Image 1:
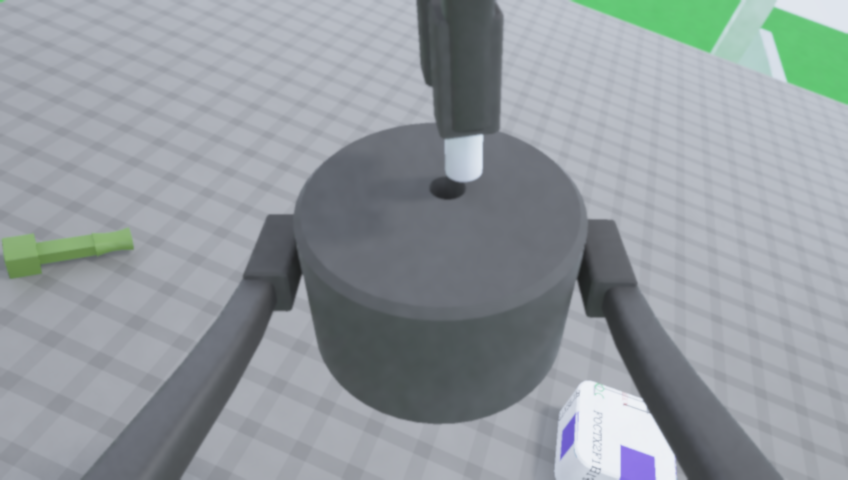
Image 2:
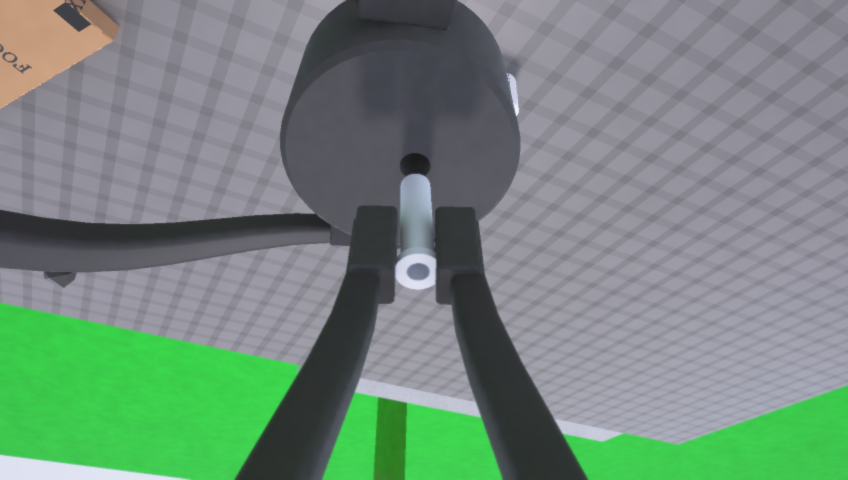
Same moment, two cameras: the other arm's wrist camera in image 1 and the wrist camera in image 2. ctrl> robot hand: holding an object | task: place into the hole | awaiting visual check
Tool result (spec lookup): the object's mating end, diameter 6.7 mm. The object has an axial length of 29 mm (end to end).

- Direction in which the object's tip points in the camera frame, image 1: [0.05, 0.73, 0.68]
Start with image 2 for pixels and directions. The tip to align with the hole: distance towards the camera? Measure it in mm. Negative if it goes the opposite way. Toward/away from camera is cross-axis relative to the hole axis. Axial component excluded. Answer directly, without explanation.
+3.0
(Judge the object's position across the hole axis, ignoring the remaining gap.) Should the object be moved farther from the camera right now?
No
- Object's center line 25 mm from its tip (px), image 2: (417, 257)
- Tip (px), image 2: (415, 186)
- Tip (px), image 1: (463, 170)
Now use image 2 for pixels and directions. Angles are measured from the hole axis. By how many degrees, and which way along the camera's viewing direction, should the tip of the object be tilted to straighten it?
2° toward the camera
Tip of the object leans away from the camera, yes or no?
Yes
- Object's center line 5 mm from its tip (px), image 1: (463, 148)
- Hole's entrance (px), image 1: (447, 187)
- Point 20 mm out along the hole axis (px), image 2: (414, 221)
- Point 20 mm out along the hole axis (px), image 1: (449, 95)
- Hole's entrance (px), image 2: (415, 166)
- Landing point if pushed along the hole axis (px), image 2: (415, 176)
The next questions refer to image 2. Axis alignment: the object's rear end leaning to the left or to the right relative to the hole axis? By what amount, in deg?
Right, 1°
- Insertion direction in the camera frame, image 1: [0.01, 0.72, 0.70]
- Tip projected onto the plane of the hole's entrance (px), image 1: (462, 185)
